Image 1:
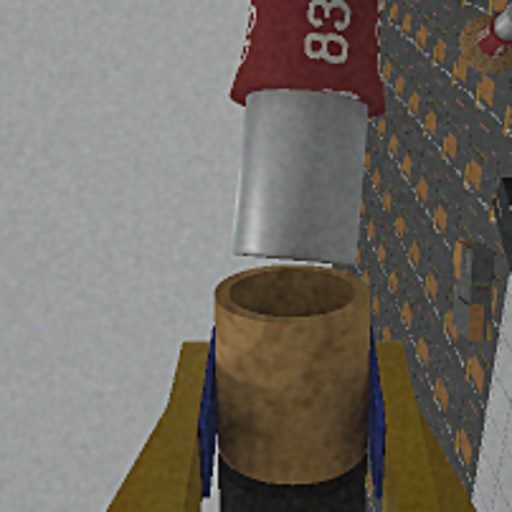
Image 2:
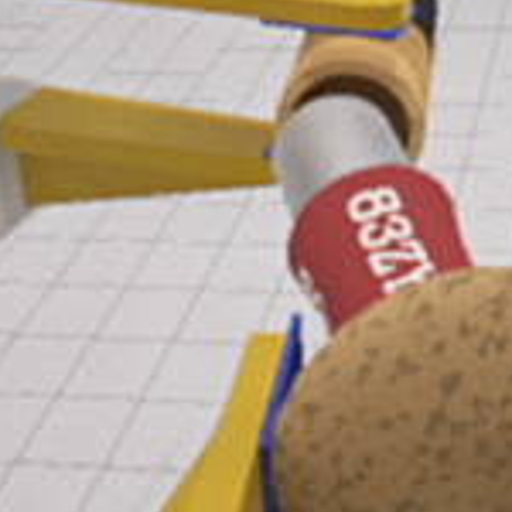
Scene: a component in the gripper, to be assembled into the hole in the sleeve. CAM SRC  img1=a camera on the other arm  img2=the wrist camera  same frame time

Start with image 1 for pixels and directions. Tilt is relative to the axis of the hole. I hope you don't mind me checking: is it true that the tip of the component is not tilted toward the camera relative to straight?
No

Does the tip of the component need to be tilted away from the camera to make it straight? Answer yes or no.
yes

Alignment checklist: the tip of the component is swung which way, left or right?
left

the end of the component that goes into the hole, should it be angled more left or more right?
right

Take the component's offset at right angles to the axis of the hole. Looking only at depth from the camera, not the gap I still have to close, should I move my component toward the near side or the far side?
Toward the far side.
